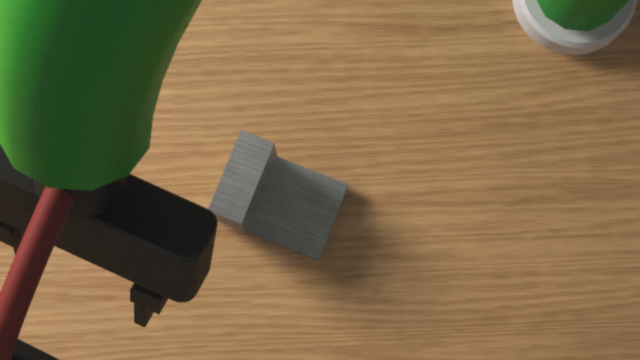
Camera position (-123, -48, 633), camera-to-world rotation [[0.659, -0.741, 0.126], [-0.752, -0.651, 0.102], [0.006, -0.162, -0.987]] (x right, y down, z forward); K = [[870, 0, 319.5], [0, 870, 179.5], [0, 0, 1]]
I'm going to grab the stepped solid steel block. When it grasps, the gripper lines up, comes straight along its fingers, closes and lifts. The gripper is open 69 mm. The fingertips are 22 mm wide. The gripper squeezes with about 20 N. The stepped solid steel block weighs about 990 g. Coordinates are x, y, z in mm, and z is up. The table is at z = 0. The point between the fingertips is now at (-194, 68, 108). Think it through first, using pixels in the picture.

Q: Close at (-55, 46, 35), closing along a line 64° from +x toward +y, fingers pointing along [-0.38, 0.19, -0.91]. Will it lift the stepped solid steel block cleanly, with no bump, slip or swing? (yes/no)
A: Open fingertips: (259, 114) and (296, 204)
Their height above the table: 35 mm
Way in: clear.
The fingers overlap it by 23 mm from their tips.
They meet a corner or a slope.
That's too steep for friction to hold.
Answer: no
